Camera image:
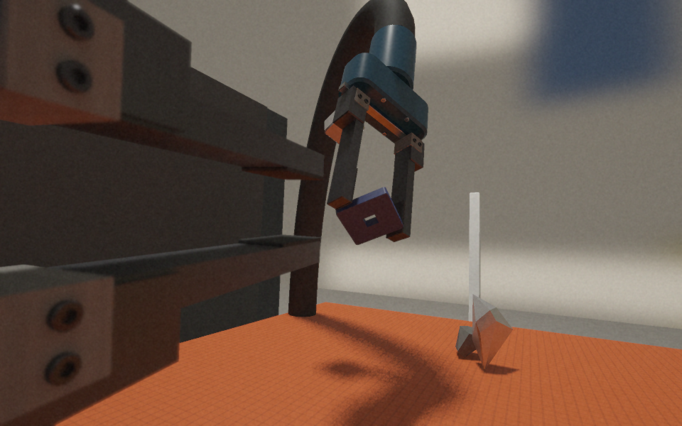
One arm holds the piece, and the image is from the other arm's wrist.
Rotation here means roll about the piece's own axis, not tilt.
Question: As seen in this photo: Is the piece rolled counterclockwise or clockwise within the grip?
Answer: Clockwise
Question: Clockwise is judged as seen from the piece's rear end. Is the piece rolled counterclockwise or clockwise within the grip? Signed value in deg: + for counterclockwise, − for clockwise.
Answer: 25
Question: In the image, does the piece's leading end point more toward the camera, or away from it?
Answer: Toward
